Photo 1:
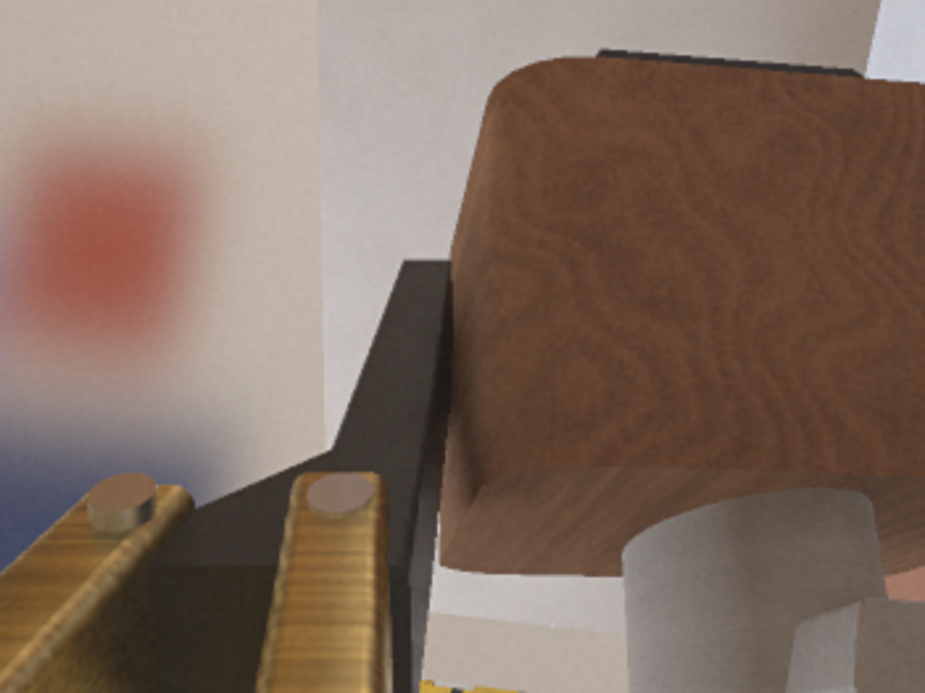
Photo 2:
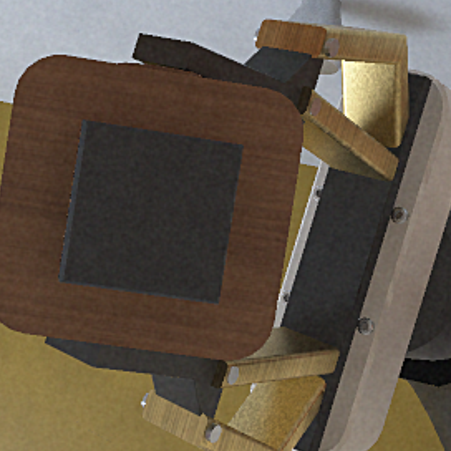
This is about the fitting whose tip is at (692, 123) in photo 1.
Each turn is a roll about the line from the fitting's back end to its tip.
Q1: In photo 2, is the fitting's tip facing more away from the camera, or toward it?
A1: toward

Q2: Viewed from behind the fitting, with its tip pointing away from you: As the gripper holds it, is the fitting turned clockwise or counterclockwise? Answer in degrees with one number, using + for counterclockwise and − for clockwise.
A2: -8

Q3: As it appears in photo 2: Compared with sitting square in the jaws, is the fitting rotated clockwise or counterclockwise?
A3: counterclockwise
